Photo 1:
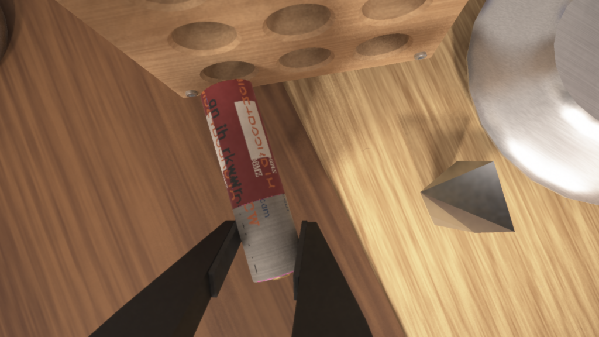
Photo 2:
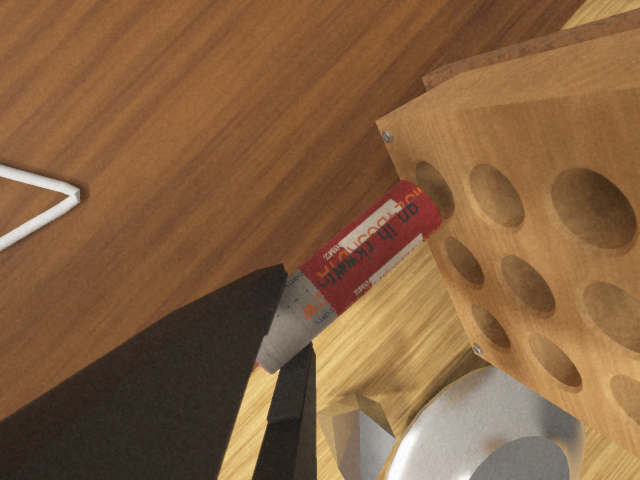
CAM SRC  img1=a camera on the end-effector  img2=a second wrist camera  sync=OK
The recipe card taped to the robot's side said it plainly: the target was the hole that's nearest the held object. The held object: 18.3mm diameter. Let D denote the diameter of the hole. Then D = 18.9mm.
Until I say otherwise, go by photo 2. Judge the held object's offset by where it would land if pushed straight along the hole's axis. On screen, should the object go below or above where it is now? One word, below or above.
above

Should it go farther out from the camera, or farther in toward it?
Farther out from the camera, 6.2 mm.

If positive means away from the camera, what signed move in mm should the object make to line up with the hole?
+6.2 mm

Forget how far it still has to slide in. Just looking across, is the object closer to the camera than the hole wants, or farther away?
closer

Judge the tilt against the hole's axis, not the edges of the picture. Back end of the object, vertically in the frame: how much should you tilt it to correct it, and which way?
9°, up

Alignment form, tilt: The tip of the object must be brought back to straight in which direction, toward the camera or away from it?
The tip must be brought back 4° away from the camera.
